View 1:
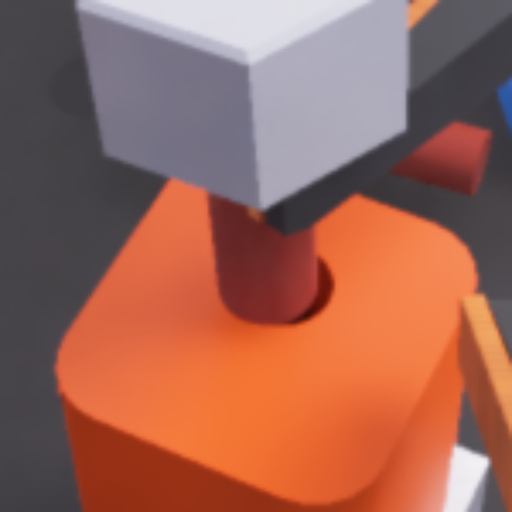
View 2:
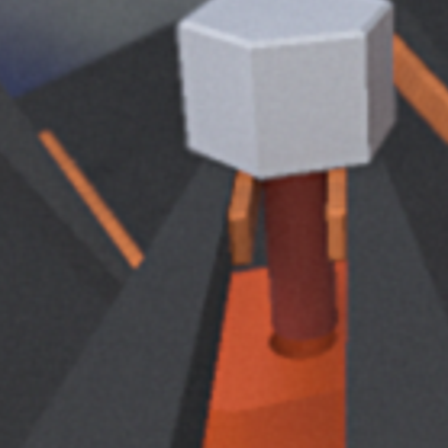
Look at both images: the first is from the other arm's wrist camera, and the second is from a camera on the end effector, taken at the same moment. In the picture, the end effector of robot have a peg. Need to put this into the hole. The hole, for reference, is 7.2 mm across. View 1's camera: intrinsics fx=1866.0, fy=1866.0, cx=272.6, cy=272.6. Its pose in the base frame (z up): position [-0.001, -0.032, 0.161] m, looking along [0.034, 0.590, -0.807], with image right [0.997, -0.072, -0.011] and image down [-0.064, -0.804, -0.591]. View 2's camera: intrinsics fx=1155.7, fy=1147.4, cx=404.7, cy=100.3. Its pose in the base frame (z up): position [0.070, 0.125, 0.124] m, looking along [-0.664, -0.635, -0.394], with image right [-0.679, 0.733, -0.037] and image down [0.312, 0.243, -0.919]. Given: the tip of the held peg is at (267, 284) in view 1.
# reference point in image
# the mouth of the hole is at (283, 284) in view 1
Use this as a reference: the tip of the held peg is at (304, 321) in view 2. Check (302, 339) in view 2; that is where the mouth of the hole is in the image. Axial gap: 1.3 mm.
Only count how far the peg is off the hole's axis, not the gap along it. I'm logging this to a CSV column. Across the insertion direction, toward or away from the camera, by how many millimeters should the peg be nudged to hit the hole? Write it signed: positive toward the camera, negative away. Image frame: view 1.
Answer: -1
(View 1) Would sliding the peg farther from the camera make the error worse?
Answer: No
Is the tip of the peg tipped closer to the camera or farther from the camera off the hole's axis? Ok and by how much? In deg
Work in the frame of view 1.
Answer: 0 degrees
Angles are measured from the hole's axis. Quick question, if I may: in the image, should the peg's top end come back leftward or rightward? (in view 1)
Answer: It should come back 2° rightward.
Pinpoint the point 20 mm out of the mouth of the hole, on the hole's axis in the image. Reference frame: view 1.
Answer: (281, 96)
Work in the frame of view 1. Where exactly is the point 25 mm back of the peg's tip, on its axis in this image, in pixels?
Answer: (246, 39)
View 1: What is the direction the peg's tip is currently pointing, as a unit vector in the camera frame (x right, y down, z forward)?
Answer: [0.05, 0.58, 0.81]
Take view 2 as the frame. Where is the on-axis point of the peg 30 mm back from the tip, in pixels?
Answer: (290, 55)
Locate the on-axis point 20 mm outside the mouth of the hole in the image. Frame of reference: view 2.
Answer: (288, 170)
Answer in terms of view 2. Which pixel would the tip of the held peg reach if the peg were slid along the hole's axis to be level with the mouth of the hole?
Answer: (305, 331)
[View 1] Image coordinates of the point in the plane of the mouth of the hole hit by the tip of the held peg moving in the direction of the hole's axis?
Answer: (268, 294)
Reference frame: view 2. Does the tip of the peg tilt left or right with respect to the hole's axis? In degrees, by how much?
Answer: left, 1 degree
